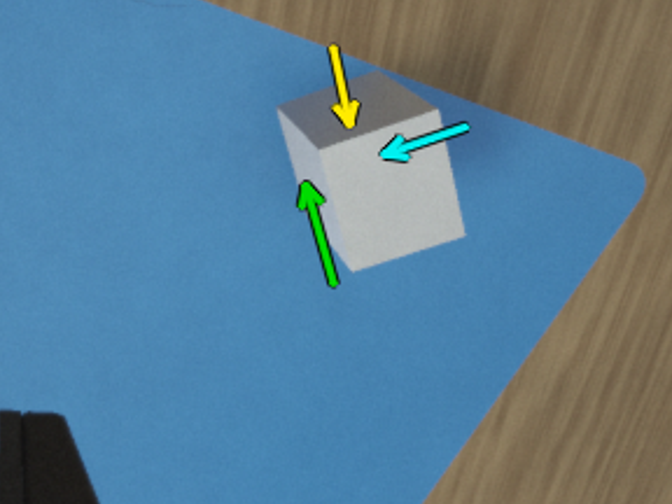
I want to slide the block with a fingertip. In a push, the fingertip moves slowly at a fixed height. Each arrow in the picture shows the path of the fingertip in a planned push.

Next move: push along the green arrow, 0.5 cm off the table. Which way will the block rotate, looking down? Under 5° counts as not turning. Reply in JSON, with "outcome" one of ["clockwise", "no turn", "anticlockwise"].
{"outcome": "clockwise"}

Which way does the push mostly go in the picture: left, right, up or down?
up
